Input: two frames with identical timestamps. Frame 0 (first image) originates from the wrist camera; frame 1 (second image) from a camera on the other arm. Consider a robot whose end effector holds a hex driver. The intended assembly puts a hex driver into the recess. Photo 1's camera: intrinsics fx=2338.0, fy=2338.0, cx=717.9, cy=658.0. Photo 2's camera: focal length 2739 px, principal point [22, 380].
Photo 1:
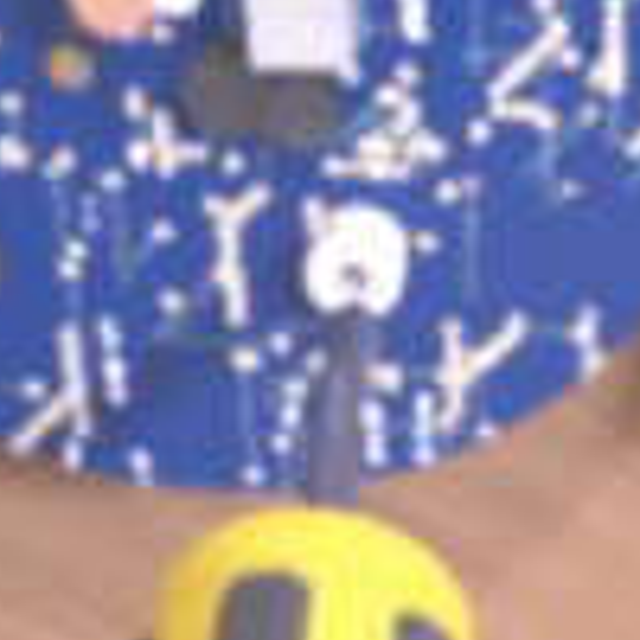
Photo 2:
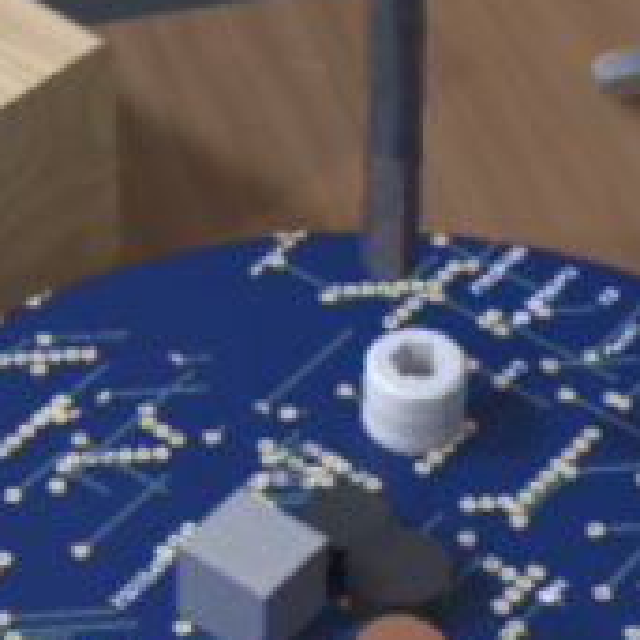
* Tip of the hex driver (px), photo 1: [352, 316]
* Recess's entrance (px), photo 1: [351, 282]
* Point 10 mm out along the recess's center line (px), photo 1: [334, 346]
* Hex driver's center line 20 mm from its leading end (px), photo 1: [333, 470]
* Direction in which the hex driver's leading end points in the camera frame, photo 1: [-0.06, -0.63, 0.77]
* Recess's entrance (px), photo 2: [417, 359]
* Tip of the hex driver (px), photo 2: [389, 266]
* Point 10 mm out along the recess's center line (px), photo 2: [426, 249]
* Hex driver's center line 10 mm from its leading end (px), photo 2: [392, 142]
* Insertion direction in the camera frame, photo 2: [0.04, 0.72, 0.69]
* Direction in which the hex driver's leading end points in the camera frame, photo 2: [0.07, 0.76, 0.64]
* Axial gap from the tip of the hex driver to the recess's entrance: 9.1 mm
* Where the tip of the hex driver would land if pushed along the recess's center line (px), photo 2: [383, 366]
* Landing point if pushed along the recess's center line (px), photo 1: [368, 259]
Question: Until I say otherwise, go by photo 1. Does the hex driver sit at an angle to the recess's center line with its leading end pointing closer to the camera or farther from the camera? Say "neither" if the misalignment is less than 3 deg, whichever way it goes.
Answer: neither
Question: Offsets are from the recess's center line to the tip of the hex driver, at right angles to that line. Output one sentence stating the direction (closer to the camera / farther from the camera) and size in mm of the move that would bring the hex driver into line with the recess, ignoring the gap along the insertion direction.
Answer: Move it 2.4 mm farther from the camera.
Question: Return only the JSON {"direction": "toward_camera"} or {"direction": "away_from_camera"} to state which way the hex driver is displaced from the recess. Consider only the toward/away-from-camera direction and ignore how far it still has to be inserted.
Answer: {"direction": "toward_camera"}
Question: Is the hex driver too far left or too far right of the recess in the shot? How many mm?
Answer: Right, 0.8 mm
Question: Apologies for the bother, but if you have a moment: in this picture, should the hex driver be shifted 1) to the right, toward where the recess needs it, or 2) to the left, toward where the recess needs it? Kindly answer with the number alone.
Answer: 2
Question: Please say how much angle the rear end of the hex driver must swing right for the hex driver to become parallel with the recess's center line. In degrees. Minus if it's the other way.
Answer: -3.9
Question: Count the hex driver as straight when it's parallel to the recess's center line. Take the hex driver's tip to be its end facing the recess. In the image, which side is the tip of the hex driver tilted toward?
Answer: Left
